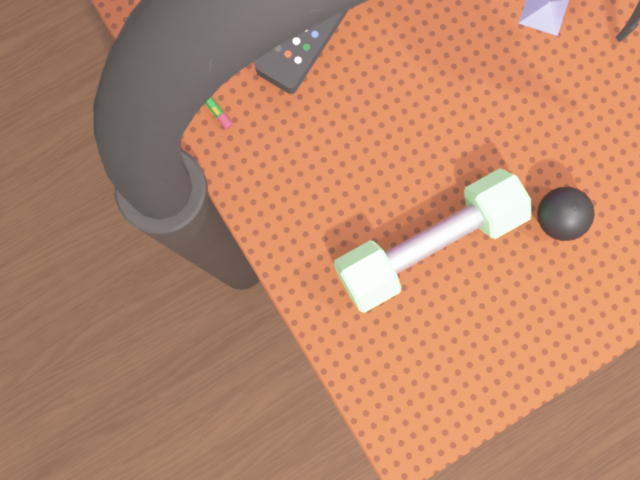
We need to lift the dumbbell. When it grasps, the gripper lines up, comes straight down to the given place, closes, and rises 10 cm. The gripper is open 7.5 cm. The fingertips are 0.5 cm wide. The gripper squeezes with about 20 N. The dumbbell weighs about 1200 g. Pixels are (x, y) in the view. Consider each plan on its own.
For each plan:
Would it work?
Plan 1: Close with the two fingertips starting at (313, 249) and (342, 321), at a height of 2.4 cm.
No.
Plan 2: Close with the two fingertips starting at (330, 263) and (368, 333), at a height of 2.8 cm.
No.
